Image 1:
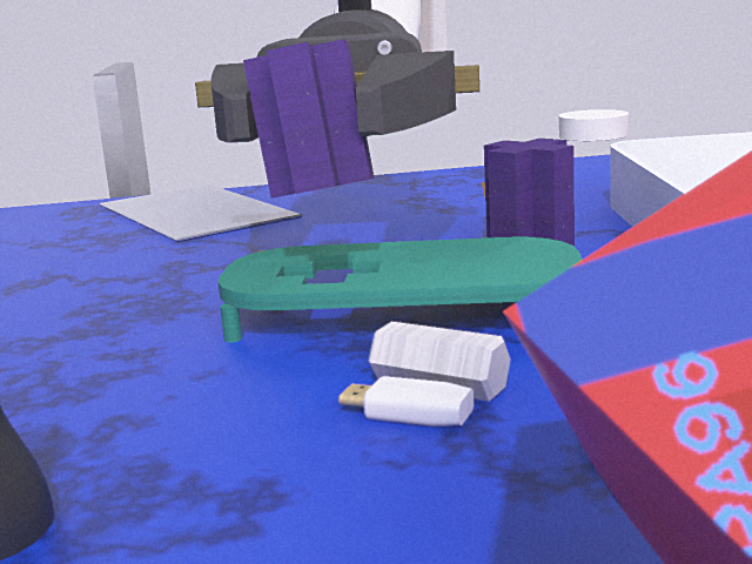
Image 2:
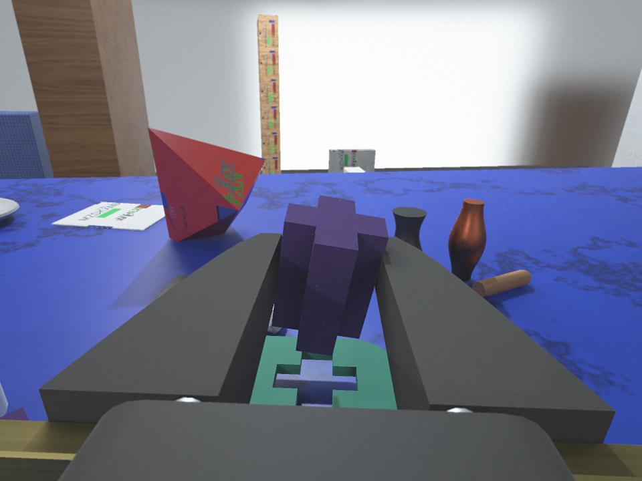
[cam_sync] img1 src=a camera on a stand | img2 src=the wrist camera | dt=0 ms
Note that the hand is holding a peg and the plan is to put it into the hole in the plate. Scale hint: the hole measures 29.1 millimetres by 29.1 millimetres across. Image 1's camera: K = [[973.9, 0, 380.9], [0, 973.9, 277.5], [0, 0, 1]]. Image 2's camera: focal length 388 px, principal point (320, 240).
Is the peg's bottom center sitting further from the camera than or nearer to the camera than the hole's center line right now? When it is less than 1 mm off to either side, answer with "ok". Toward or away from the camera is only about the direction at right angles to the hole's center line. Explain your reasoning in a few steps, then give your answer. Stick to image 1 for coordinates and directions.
Image 1: bottom at (323, 188), hole at (329, 268)
Image 2: bottom at (316, 320), hole at (315, 376)
Let g be the gap along the axis, d the offset away from image 1's camera, and s the offset to the right in image 1
s ≈ 0.2 mm
In image 1 it looks 22.6 mm out along the axis: 0.96 g + 0.27 d = 22.6
In image 2 it looks 17.5 mm out along the axis: 0.75 g - 0.66 d - 0.08 s = 17.5
Solving: g = 23.5 mm, d = 0.2 mm
So: ok
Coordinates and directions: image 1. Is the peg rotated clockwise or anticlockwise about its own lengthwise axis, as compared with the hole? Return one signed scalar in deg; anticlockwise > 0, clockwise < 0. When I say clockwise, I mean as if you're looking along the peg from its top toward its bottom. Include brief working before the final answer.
Across its bottom, its midline runs from (275, 197) to (372, 179)
Matched to the hole, that would run from (275, 197) to (372, 179)
So it's rolled about 0°
So: 0
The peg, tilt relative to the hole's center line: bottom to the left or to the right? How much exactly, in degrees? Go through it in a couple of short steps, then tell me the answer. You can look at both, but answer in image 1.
Bottom at (323, 188)
30 mm back along its center line: (302, 81)
If it were straight, that would be at (314, 79)
The difference has a component of 12.3 px to the left
At about 3.65 px/mm, that's 12.3 / 3.65 = 3.4 mm
Its top leans asin(3.4 / 30) = 7° that way, so its bottom points to the right
So: Right, 7°
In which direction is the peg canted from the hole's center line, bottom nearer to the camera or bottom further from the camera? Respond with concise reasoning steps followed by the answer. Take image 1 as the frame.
If it were straight, the peg would be seen about 79° from end-on
It's seen about 90° from end-on
Its top leans 90 - 79 = 11° further from the camera, so its bottom points nearer to the camera
So: Nearer
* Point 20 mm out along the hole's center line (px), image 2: (316, 329)
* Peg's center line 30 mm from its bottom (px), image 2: (331, 244)
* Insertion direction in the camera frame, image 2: [-0.02, 0.93, 0.38]
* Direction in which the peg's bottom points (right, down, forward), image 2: [-0.15, 0.84, 0.52]
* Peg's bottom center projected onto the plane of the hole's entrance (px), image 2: (315, 376)
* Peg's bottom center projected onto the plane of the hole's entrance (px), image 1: (330, 268)
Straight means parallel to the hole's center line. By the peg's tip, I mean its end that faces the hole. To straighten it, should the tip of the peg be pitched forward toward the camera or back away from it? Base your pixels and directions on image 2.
The tip should be pitched forward toward the camera.
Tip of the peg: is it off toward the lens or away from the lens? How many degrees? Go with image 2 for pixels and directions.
Away from the lens, 10°
